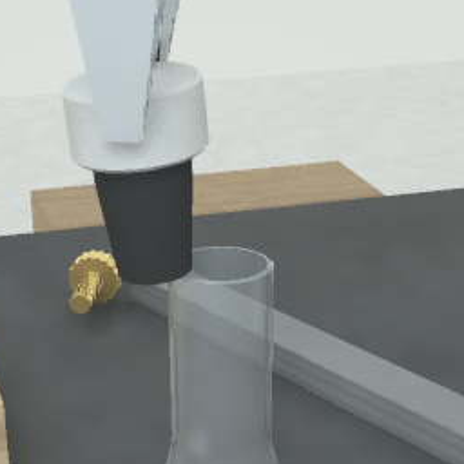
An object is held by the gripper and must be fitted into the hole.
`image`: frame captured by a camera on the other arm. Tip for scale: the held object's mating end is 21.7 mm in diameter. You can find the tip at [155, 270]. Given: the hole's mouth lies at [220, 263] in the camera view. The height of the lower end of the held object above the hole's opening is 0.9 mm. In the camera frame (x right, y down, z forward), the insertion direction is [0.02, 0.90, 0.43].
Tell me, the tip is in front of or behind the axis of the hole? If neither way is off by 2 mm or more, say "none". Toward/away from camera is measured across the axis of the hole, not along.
In front
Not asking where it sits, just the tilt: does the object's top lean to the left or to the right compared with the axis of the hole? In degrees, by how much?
5° left
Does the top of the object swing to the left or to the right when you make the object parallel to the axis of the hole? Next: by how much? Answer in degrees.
5° right
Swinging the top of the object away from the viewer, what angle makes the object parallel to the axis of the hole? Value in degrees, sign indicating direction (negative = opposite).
2
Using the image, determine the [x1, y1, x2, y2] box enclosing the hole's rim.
[173, 247, 267, 280]
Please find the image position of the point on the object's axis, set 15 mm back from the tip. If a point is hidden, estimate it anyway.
[147, 208]
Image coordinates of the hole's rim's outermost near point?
[221, 280]
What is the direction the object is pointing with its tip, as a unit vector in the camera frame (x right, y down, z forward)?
[0.10, 0.88, 0.46]
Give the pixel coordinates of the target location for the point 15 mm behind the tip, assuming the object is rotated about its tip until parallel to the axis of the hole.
[153, 207]
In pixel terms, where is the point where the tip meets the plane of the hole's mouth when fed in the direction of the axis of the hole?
[155, 273]
